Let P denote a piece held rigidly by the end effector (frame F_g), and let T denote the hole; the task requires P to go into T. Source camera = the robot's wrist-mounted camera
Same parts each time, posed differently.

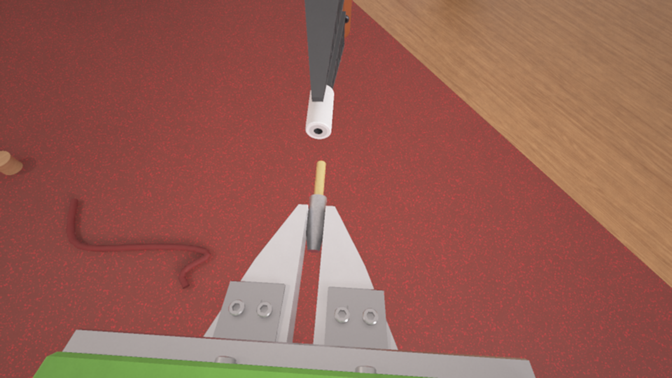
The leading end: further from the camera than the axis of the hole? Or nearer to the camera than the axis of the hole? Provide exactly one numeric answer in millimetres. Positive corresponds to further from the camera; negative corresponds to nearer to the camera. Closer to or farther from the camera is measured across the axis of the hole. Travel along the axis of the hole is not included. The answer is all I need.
4.2
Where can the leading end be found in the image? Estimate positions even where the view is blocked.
(321, 162)
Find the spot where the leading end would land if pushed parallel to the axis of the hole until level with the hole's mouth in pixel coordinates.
(323, 137)
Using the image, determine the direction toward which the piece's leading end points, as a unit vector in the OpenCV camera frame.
[0.06, -0.89, 0.45]

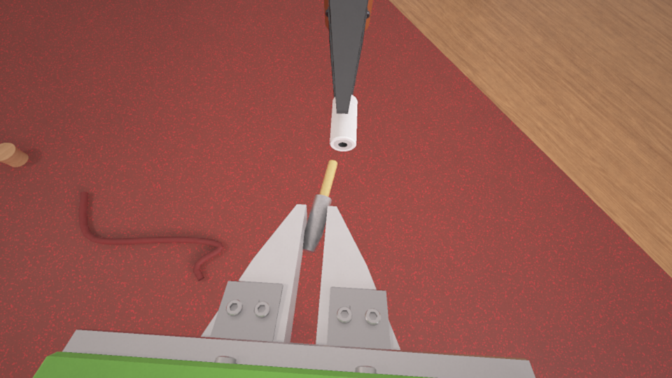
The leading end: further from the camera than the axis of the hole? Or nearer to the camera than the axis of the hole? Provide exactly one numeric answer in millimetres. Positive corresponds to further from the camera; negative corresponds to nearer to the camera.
1.1
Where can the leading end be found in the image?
(333, 161)
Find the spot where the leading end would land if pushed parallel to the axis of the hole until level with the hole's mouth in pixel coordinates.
(334, 145)
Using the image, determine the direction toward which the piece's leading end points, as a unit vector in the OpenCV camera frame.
[0.24, -0.90, 0.36]

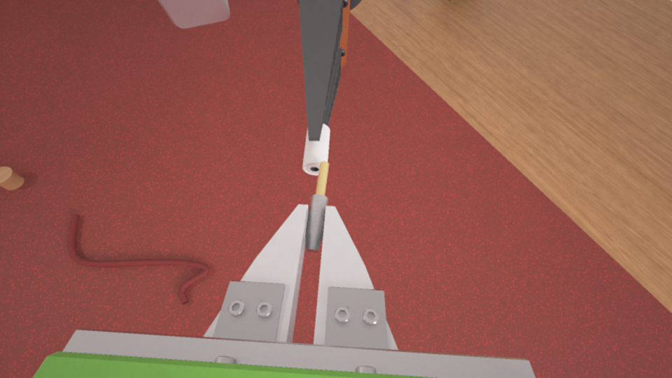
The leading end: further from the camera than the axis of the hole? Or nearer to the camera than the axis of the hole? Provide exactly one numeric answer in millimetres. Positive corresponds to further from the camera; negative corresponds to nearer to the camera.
-8.9
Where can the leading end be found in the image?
(324, 162)
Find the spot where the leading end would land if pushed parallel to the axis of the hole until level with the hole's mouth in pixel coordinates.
(324, 159)
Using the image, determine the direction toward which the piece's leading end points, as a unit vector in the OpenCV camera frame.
[0.11, -0.89, 0.45]

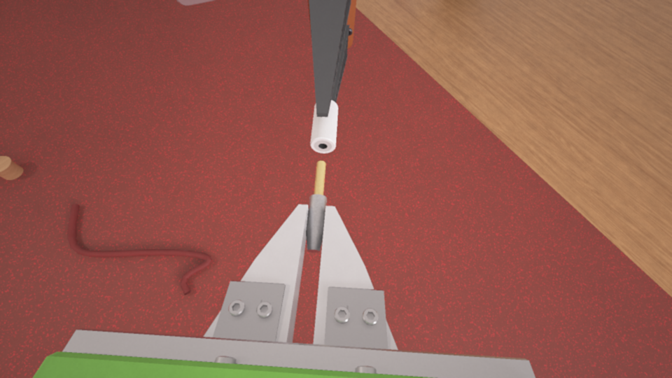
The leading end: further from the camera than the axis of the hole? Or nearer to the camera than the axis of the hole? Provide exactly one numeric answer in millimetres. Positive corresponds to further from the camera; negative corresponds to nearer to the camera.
0.0
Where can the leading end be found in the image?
(321, 162)
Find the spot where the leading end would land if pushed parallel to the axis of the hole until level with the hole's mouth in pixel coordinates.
(322, 146)
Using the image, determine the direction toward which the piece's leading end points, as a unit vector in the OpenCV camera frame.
[0.06, -0.89, 0.45]

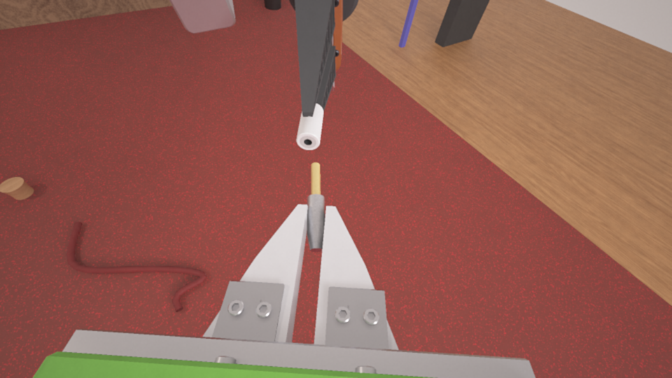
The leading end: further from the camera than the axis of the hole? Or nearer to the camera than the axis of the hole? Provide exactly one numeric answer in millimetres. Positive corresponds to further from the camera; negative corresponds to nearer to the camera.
-4.1
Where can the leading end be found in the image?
(315, 164)
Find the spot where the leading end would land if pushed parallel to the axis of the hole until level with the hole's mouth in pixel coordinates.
(318, 137)
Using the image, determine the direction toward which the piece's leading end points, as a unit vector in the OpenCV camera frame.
[-0.04, -0.86, 0.51]

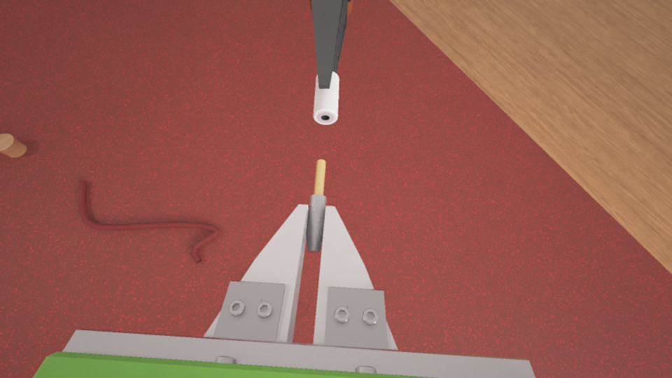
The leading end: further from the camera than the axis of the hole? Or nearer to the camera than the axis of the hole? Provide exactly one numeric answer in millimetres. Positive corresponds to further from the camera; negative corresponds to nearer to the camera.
-1.7
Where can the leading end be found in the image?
(321, 160)
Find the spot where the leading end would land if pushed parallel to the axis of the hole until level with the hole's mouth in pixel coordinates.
(324, 115)
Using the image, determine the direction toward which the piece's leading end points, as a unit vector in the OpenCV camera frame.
[0.06, -0.92, 0.40]

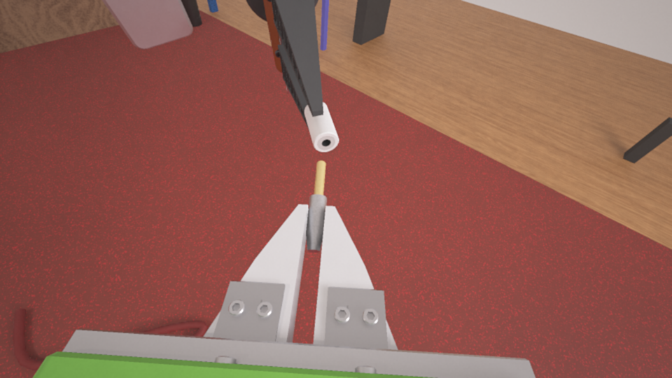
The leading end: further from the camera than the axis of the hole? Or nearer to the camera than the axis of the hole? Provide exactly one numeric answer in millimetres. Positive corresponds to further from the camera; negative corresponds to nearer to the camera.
3.9
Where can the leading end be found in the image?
(321, 162)
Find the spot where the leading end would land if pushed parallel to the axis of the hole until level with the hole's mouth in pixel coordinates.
(318, 151)
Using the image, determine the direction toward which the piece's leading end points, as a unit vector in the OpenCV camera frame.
[0.06, -0.89, 0.45]

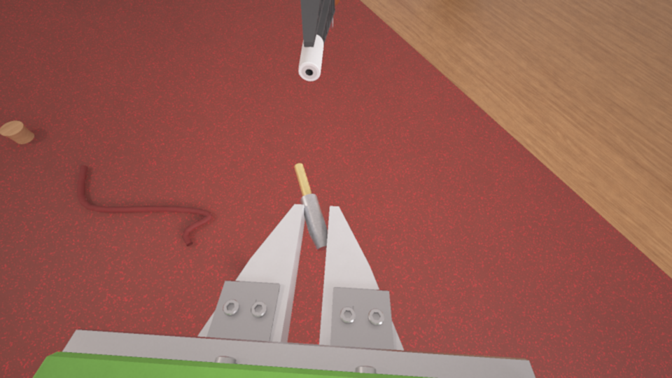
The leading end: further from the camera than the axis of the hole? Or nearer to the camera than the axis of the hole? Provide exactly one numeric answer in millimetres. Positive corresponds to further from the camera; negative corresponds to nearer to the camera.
3.9
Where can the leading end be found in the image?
(298, 165)
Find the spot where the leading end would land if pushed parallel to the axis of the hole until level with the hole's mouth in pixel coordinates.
(310, 78)
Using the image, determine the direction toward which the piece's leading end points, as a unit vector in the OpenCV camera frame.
[-0.29, -0.84, 0.47]
